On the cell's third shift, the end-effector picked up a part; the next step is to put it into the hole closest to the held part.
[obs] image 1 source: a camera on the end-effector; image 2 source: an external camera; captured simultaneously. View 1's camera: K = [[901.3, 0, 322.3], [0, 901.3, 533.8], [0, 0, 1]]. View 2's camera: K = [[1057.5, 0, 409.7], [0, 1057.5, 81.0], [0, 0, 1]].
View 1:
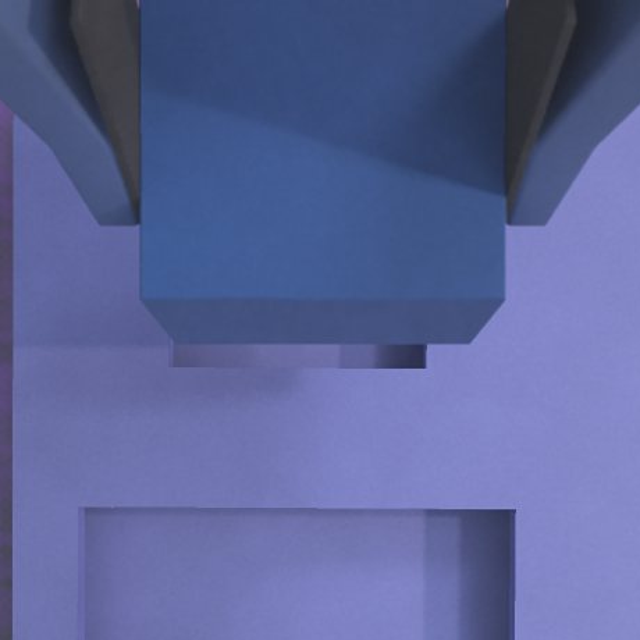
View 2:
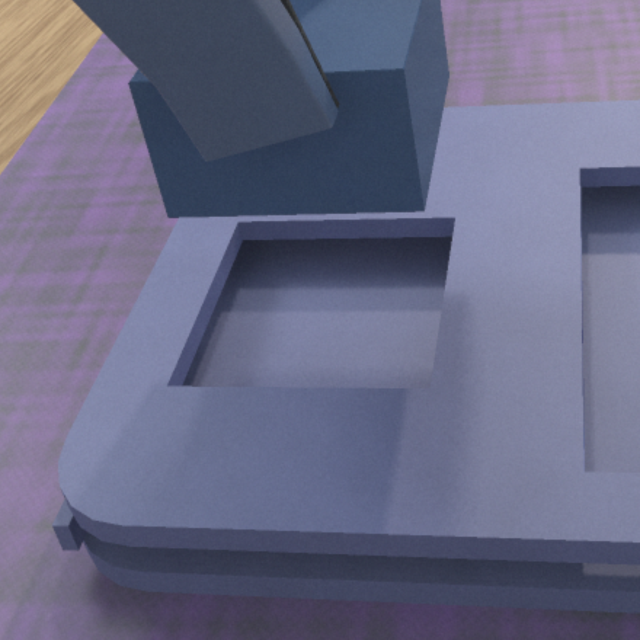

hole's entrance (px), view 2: x=322, y=295
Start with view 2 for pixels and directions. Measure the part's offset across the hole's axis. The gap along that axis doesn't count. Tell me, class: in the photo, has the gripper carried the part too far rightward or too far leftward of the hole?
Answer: It has carried it too far rightward.
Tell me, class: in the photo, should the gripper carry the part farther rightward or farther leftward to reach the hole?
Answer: It should carry it farther leftward.
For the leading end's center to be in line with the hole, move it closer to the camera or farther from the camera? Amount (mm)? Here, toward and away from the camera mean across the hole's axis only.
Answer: closer, 3 mm
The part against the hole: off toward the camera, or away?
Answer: away
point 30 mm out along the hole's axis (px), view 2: x=296, y=174
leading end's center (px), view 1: x=322, y=196
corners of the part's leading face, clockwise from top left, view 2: x=236, y=86, x=449, y=76, x=424, y=212, x=168, y=218
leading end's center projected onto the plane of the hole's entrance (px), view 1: x=322, y=260
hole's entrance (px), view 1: x=298, y=238
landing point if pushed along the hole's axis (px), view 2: x=347, y=279
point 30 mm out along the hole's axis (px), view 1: x=293, y=179
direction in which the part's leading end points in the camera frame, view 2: [0.12, 0.86, 0.49]
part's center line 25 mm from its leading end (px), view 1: x=322, y=126
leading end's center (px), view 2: x=319, y=142
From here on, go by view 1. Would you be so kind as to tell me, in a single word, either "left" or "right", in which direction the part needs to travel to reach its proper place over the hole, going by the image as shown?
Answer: left
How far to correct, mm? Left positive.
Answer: 5 mm
